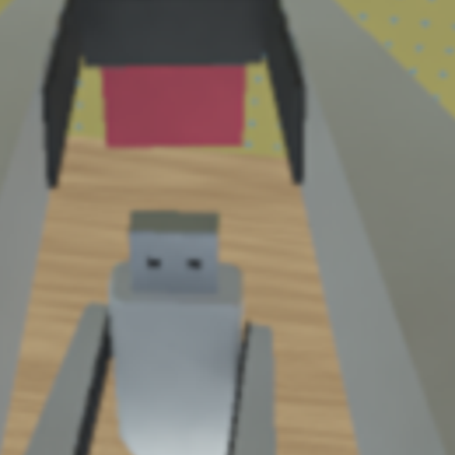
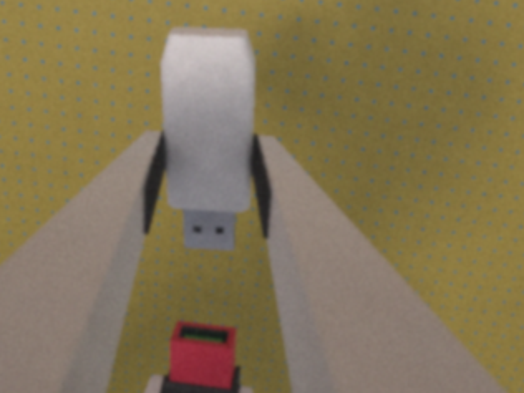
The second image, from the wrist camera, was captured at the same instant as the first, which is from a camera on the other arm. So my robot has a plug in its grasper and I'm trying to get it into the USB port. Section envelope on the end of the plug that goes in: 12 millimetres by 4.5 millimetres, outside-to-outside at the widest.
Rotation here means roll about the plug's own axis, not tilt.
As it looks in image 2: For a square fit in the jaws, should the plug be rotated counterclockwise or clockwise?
Counterclockwise

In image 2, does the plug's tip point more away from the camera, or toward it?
Away

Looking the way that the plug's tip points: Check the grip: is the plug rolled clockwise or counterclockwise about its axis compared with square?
Clockwise
